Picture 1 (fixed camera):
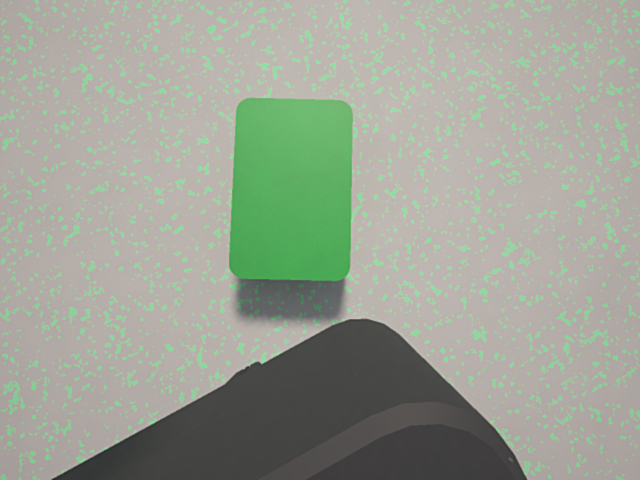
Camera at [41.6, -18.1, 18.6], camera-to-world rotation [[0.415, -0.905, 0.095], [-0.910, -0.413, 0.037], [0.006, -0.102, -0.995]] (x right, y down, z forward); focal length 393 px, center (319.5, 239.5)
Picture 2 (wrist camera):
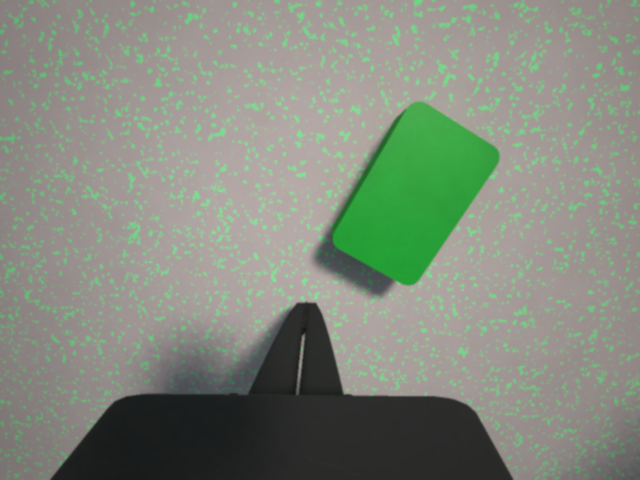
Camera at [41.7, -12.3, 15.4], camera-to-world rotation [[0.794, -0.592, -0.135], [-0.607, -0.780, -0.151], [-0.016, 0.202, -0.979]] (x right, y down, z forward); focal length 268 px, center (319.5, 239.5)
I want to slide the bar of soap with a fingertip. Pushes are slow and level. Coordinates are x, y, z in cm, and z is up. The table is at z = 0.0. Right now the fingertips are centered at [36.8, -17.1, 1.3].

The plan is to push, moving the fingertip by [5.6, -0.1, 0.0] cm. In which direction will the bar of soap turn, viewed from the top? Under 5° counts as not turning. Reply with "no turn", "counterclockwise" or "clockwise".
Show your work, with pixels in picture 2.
The push goes from [306, 305] to [388, 248].
In picture 2, it goes mostly right.
The center of mass is at [406, 198].
The push's line passes below the center of mass.
Pushing right, below the center of mass, turns it counterclockwise.
Answer: counterclockwise

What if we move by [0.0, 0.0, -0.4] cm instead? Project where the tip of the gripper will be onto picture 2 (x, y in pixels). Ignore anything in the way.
[307, 301]

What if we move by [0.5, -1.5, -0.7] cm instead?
[329, 313]

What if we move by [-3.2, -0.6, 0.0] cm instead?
[270, 343]
